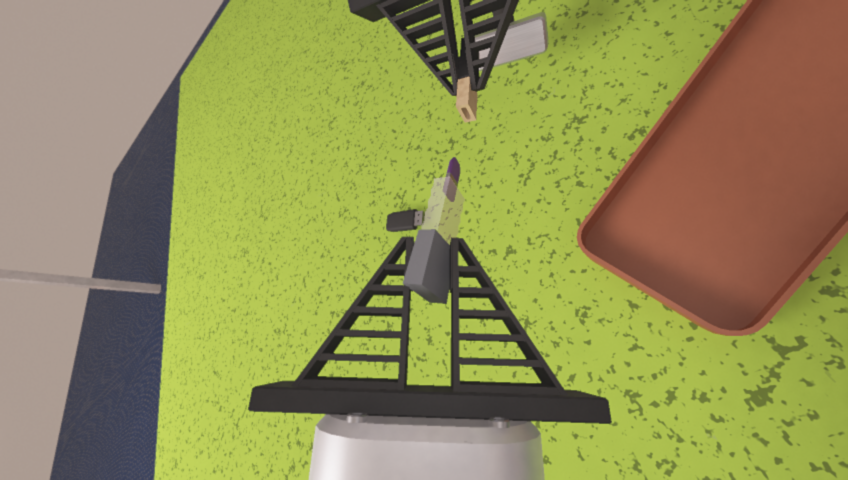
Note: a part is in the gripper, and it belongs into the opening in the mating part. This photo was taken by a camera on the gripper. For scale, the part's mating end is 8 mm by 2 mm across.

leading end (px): [456, 161]
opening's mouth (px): [466, 113]
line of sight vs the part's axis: 51°
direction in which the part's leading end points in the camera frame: [0.22, -0.87, 0.44]
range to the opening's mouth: 15.3 cm
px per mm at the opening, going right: 2.2
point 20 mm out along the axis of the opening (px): [463, 152]
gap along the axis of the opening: 29 mm
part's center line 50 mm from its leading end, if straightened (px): [447, 288]
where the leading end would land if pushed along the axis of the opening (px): [460, 100]
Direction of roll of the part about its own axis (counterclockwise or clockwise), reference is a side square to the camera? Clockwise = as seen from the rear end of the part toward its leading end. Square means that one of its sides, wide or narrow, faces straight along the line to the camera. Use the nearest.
counterclockwise
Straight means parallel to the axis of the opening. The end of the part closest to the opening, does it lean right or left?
It leans right.
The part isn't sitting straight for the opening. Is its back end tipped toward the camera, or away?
Toward
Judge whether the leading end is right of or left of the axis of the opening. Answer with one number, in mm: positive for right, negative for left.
-3
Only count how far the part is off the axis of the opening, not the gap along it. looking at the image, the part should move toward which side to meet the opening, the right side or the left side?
the right side
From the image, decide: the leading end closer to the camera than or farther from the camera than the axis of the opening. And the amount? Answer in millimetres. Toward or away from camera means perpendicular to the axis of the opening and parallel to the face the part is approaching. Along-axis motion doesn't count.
closer, 8 mm
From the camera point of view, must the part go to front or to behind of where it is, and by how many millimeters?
To behind, 8 mm
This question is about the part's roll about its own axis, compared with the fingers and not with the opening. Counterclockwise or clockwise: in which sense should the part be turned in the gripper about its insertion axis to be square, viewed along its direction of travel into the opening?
Clockwise
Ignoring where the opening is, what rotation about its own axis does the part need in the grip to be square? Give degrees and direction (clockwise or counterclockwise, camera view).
27° clockwise
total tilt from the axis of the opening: 11°
